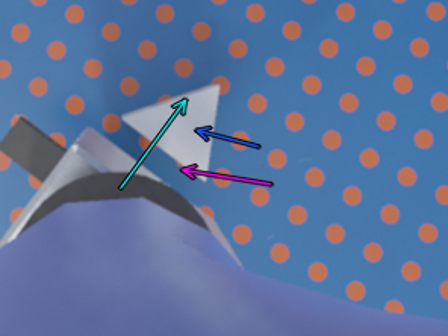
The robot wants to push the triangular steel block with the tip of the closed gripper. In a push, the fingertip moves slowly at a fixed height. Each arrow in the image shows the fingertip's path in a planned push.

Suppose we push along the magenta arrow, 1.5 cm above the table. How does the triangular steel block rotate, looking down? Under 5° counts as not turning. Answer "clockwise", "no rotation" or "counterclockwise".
clockwise
